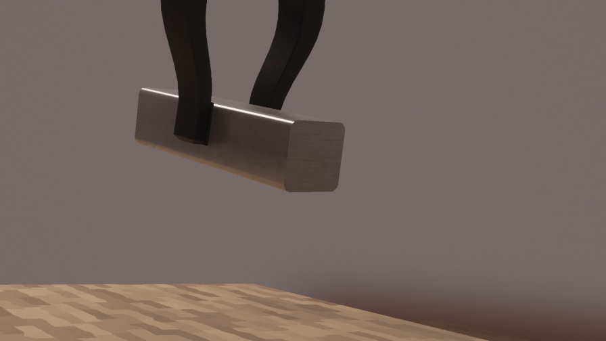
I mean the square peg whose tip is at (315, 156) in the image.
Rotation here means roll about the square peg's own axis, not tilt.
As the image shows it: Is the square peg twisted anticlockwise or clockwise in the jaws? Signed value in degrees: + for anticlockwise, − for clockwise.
3.0
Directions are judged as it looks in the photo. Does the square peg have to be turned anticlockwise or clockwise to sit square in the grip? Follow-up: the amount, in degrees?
Clockwise, 3.0 deg
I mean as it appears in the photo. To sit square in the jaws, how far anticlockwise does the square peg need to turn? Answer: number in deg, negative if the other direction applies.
-3.0
